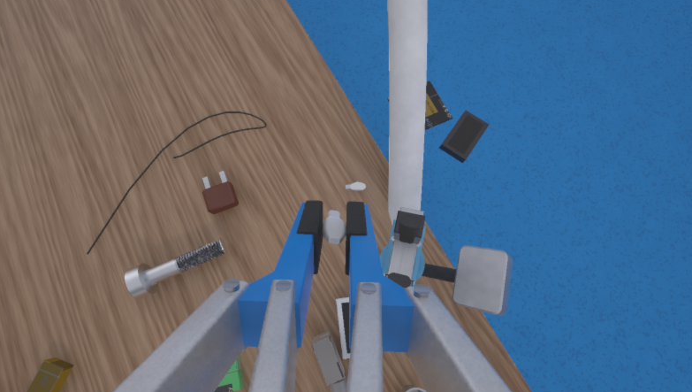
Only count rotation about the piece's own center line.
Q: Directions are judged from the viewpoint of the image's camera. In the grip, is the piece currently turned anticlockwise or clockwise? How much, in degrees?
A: clockwise, 11°
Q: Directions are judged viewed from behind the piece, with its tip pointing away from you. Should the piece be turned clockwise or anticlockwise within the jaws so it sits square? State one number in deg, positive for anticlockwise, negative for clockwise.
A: 11
